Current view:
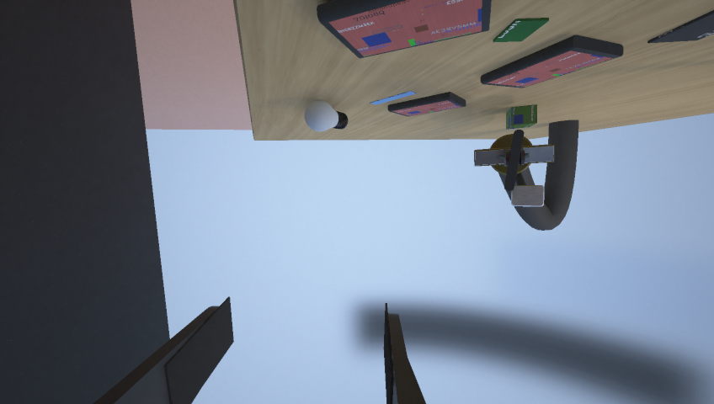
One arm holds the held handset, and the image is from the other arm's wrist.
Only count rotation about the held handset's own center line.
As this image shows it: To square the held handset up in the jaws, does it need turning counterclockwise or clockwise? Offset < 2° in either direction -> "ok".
Counterclockwise
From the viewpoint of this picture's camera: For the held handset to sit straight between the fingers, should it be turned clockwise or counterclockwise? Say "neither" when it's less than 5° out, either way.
Counterclockwise
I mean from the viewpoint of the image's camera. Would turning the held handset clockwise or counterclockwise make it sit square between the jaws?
Counterclockwise
